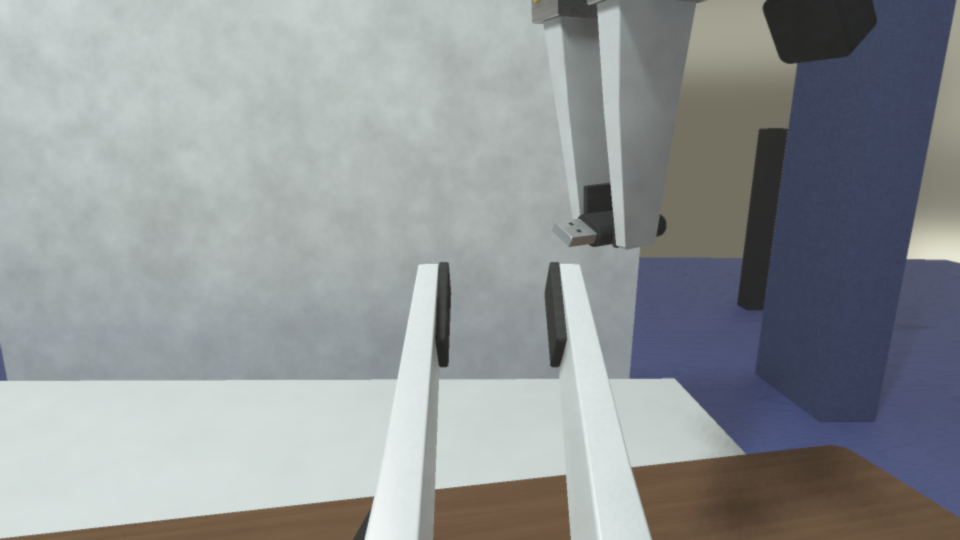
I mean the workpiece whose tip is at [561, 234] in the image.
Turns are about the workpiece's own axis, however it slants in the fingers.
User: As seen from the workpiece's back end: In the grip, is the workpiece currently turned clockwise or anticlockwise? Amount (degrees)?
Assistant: 23° anticlockwise
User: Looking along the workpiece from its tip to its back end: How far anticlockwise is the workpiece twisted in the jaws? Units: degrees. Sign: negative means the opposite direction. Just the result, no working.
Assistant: -23
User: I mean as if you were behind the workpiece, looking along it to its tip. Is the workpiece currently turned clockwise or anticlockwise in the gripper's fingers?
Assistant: anticlockwise
